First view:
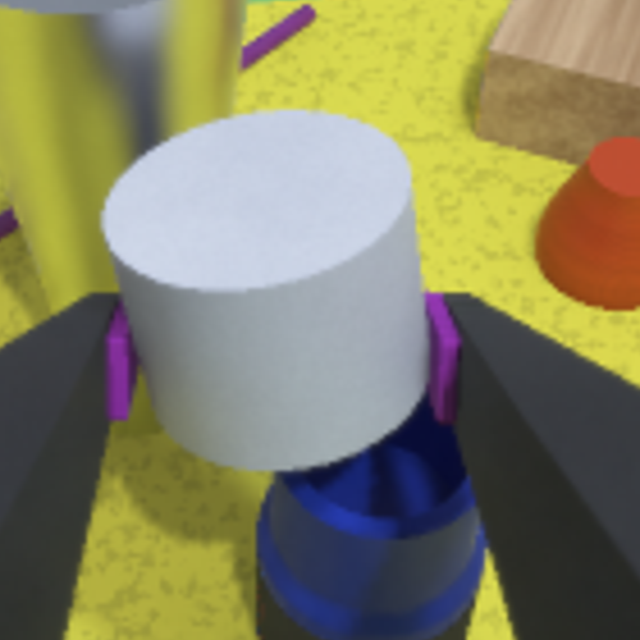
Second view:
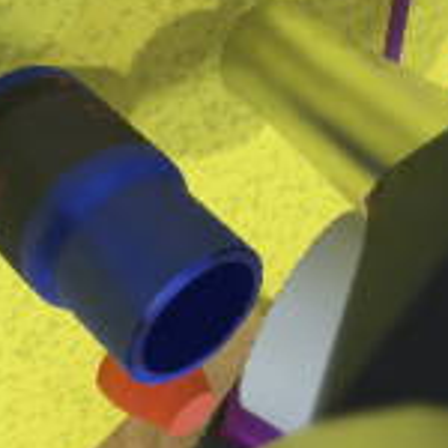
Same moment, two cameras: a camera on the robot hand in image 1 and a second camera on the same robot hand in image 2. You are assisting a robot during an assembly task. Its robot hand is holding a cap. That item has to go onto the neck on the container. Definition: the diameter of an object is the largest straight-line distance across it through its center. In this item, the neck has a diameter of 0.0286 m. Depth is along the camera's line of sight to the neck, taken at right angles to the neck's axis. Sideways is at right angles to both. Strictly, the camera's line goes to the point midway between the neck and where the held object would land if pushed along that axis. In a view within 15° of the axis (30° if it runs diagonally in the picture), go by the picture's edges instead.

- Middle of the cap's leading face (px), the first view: [288, 369]
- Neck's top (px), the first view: [382, 439]
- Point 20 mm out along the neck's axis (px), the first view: [394, 345]
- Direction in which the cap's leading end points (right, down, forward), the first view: [0.18, 0.79, 0.58]
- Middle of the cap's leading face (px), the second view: [302, 309]
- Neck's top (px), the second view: [200, 319]
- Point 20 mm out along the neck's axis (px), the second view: [283, 401]
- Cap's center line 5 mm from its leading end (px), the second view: [330, 325]
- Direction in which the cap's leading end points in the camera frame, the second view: [-0.84, -0.47, 0.28]
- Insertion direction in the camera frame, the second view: [-0.68, -0.59, 0.44]
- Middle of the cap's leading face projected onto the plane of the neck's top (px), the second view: [246, 259]
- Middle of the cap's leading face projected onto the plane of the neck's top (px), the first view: [286, 429]
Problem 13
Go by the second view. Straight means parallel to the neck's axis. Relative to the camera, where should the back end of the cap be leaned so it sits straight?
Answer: Toward the camera
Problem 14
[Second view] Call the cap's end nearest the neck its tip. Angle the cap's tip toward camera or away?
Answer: away
